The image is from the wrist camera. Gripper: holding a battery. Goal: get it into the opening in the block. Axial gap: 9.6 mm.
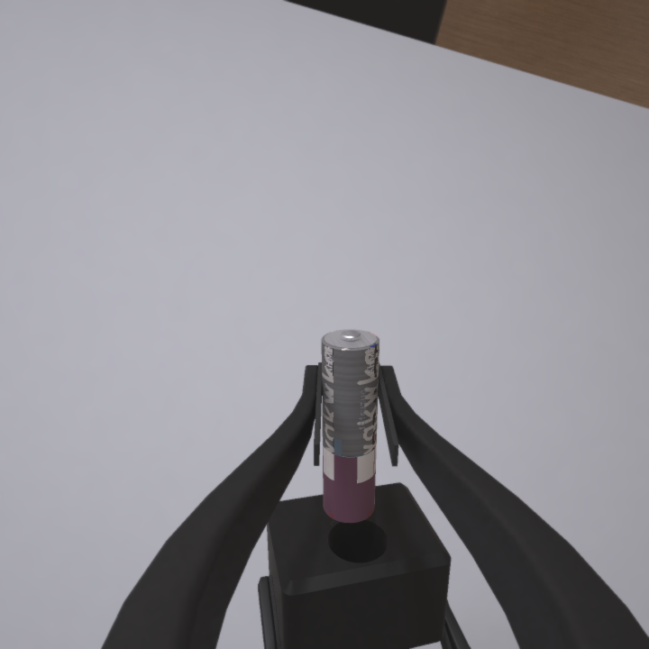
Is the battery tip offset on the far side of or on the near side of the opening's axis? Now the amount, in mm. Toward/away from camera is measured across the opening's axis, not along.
far side, 2 mm
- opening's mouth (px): [357, 539]
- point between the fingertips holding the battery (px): [348, 371]
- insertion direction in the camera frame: [0.00, 0.95, 0.32]
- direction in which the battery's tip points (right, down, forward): [0.01, 0.94, 0.33]
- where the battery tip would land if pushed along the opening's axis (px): [348, 533]
